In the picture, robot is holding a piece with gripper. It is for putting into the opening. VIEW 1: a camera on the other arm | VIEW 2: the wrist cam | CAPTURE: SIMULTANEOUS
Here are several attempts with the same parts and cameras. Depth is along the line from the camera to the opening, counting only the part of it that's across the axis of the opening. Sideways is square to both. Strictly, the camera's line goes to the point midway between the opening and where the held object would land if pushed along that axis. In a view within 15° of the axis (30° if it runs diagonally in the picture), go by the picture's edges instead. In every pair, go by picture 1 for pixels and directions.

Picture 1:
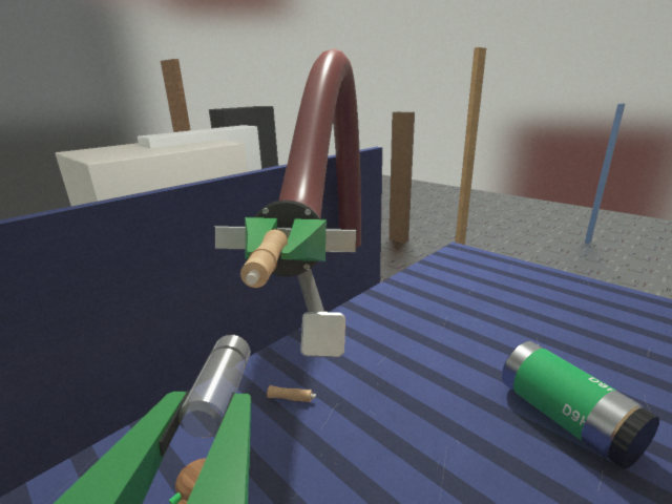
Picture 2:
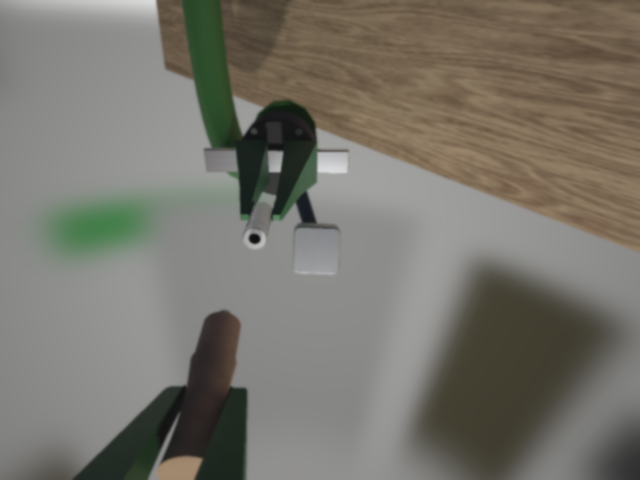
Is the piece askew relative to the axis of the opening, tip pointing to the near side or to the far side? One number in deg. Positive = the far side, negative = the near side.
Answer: 3
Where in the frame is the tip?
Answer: (251, 279)
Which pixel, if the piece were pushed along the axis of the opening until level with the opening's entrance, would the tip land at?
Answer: (219, 339)

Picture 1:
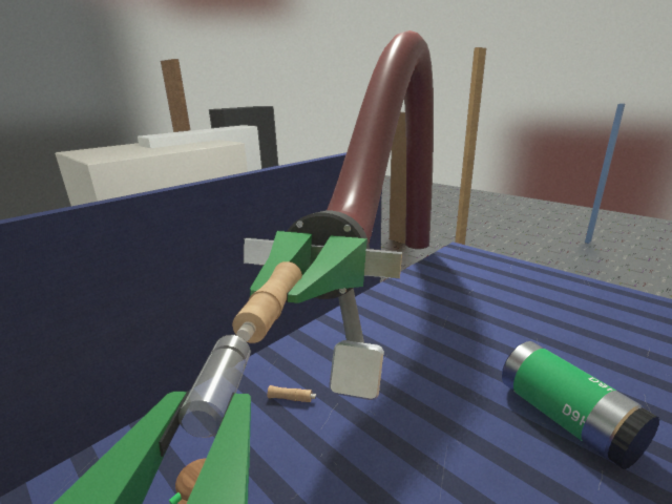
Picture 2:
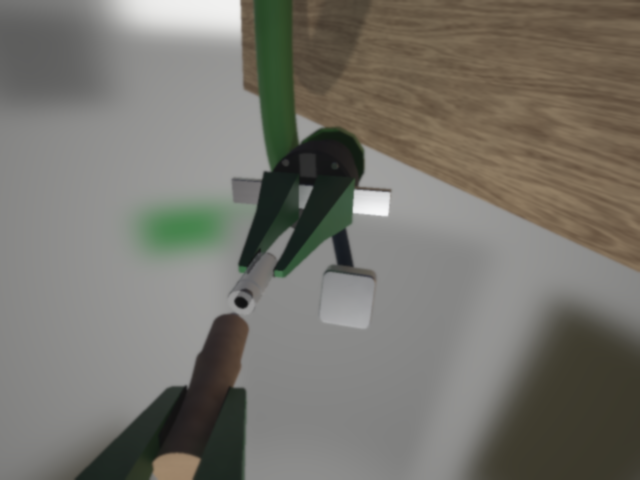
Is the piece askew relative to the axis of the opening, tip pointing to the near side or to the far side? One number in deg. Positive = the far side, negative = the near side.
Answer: 5
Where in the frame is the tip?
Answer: (243, 335)
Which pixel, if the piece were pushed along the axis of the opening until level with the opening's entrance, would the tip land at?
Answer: (236, 351)

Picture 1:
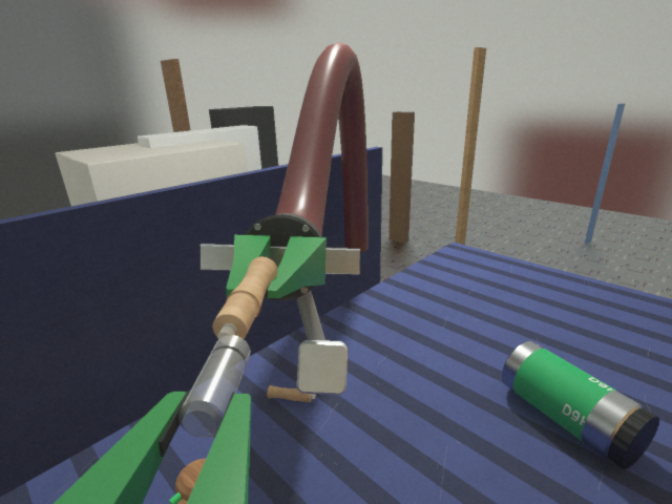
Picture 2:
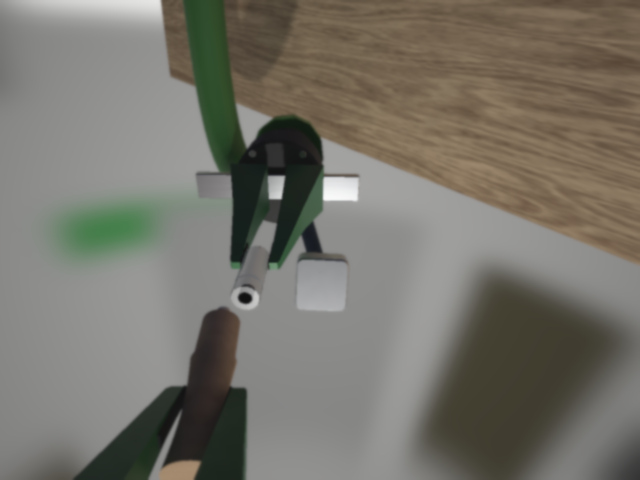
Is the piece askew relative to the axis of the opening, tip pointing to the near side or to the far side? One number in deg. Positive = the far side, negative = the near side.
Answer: 7
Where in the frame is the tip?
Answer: (224, 338)
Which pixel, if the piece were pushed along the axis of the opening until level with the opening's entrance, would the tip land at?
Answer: (216, 354)
